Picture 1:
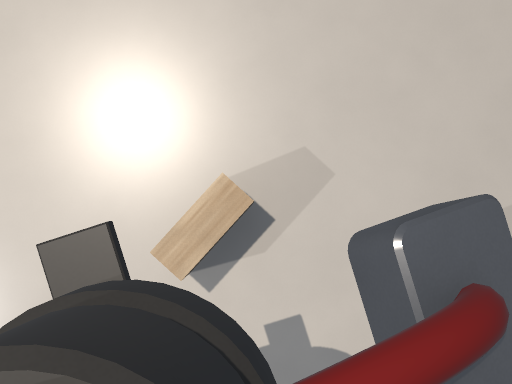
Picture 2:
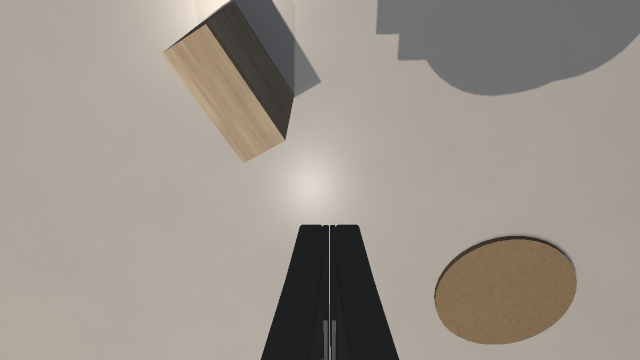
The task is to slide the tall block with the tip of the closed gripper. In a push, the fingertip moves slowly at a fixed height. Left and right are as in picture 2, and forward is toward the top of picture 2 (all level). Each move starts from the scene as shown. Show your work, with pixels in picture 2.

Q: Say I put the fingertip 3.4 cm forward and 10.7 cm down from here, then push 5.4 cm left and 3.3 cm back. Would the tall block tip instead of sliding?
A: Center of mass: (238, 77)
Path: (330, 28) to (206, 105)
The push is 5.2 cm up, and the edge of the base is 1.1 cm past the center of mass.
Tipping takes table friction over about 0.2, and most tables have more.
Answer: Yes

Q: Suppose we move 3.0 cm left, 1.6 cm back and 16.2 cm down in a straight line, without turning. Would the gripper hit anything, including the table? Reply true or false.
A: Path of the gripper's tip: (329, 263) to (274, 102)
Height above the table: 16.0 cm to -0.2 cm
After 10.0 cm, a finger hits the tall block at (271, 147).
Answer: true

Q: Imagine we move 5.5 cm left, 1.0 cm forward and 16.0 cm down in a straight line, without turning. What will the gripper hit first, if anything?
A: Path of the gripper's tip: (329, 263) to (225, 55)
Height above the table: 16.0 cm to -0.1 cm
After 10.3 cm, a finger hits the tall block at (252, 127).
Answer: The tall block
